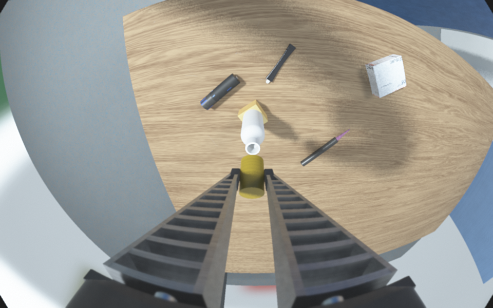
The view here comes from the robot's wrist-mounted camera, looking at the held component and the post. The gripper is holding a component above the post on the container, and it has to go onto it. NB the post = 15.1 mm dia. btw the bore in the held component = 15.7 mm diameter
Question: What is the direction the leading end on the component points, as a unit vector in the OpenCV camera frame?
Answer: [0.03, -0.78, 0.63]
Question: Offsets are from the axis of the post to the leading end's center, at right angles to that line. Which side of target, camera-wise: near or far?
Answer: Near.
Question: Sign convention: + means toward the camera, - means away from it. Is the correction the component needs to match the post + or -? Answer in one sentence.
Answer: The correction is -.
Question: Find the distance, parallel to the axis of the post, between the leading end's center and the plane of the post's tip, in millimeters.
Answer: 32.8 mm
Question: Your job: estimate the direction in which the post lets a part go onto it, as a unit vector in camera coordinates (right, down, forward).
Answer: [0.04, -0.55, 0.83]
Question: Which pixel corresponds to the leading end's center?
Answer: (252, 161)
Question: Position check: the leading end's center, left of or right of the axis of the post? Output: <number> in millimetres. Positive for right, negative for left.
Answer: -0.3
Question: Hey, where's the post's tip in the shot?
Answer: (252, 148)
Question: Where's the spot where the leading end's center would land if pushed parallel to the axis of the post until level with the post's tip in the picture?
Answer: (252, 142)
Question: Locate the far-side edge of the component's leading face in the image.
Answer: (252, 167)
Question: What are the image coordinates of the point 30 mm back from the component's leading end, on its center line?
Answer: (251, 193)
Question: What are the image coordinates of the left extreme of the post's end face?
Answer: (245, 148)
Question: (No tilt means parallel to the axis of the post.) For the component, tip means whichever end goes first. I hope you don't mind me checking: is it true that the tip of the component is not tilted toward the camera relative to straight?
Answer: No
